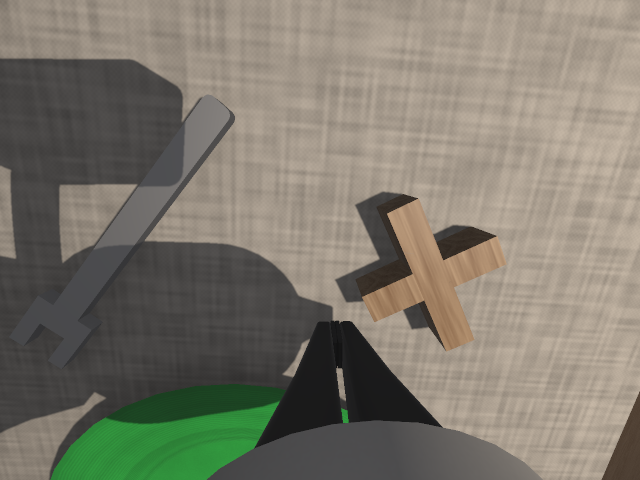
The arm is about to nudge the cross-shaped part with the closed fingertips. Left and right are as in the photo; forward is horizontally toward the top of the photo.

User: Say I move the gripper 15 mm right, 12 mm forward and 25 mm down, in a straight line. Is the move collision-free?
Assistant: No.

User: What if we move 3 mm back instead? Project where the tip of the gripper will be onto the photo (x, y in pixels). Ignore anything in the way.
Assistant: (334, 337)

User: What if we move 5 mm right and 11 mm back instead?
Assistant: (344, 350)

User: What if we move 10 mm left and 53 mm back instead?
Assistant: (316, 416)

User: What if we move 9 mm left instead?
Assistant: (316, 332)

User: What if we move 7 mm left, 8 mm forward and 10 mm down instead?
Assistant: (320, 309)

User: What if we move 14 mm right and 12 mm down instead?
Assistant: (357, 320)
